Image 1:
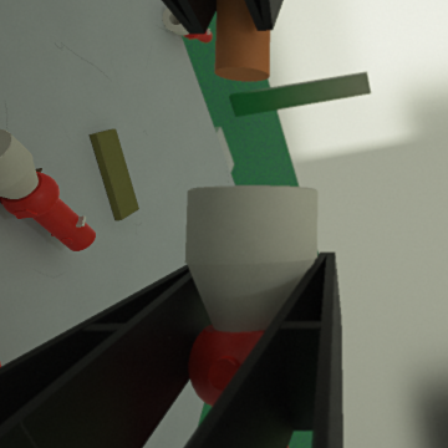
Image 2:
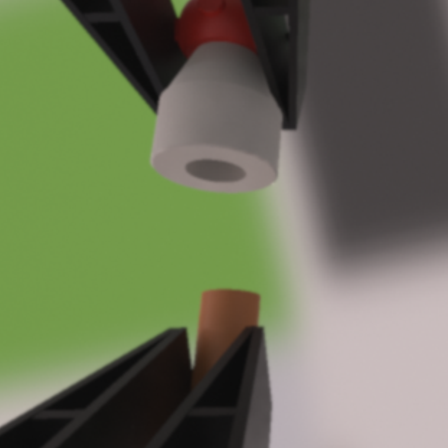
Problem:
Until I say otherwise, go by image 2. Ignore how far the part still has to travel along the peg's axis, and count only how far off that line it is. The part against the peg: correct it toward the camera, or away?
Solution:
away
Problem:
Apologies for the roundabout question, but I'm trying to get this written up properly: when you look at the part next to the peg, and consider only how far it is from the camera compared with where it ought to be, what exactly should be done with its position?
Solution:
Move it farther from the camera
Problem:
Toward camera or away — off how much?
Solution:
1.2 mm toward the camera.
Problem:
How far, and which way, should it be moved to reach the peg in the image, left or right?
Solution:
4.6 mm right
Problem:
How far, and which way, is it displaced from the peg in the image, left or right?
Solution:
4.6 mm left
